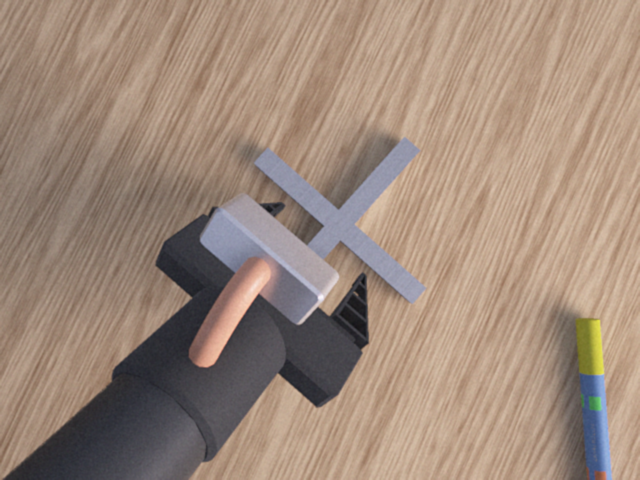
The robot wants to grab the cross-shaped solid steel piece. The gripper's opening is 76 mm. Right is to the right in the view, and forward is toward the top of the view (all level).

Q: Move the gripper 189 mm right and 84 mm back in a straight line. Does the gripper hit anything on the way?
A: Yes.
